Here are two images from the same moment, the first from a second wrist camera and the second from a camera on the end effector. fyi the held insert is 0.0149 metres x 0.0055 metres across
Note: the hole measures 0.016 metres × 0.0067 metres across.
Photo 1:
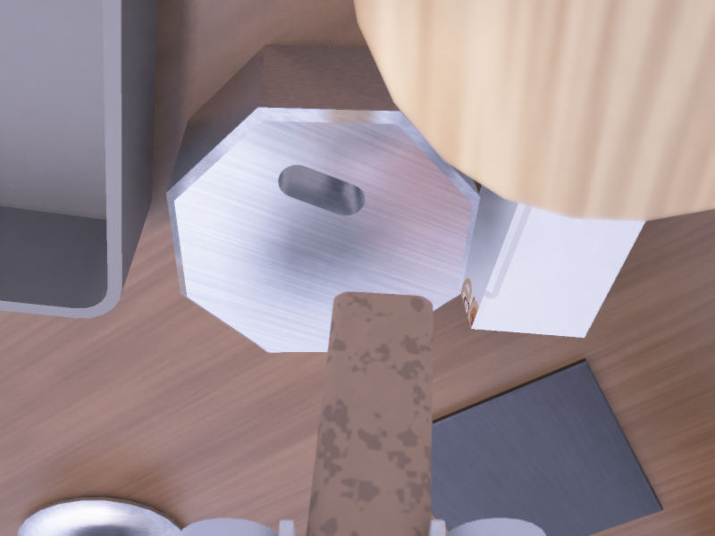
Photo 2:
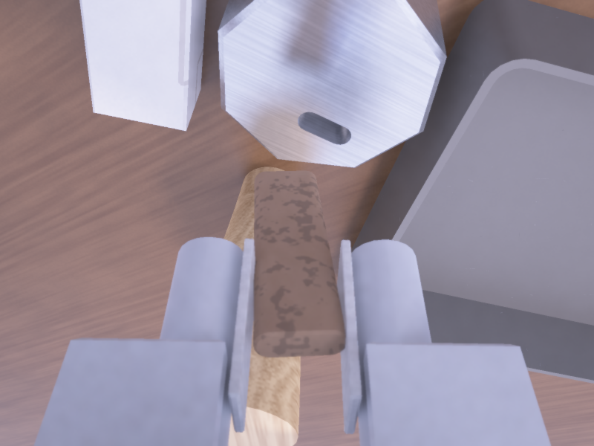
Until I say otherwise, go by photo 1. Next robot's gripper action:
Swing the held insert's tail end 9° right and 16° to the near side, pivoting on its tip. Roll it 26° clockwise, as seen from its tail end. Move the held insert 8 mm left and 5 mm to the near side. Then push it straight in.
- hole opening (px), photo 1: [322, 191]
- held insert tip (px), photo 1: [383, 301]
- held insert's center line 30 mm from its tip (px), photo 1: [370, 507]
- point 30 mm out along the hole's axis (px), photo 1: [327, 304]
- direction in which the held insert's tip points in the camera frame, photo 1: [0.07, -0.81, 0.58]
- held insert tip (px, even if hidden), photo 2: [285, 180]
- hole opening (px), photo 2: [324, 128]
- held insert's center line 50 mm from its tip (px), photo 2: [299, 326]
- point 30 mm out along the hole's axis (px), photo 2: [317, 208]
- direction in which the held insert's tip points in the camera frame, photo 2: [-0.07, -0.54, 0.84]
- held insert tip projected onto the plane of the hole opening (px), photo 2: [294, 115]
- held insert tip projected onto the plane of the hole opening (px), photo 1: [369, 208]

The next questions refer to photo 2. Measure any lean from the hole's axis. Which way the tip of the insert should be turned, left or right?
It should be turned to the right.

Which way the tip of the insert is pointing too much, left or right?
It points too much to the left.
